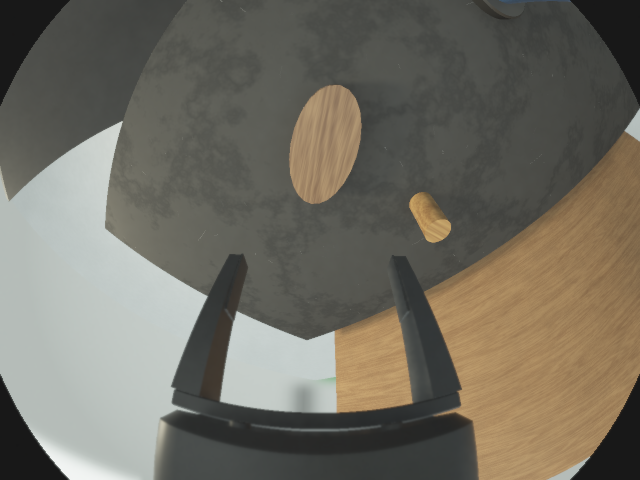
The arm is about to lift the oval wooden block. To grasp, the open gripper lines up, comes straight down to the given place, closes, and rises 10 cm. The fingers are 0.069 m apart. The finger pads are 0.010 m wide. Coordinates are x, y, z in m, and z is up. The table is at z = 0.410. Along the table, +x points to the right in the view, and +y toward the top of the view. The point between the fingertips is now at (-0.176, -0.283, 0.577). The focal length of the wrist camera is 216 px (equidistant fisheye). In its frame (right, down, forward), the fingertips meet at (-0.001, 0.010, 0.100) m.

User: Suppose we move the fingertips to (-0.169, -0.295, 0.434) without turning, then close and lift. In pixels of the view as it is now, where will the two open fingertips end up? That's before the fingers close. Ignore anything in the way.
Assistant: (292, 164) and (358, 165)

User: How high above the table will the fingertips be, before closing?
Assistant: 0.024 m

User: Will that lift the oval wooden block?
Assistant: No.

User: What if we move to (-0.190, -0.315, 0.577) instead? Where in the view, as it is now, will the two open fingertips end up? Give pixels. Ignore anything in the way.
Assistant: (238, 295) and (353, 298)

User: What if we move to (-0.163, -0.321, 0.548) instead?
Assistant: (286, 266) and (384, 267)
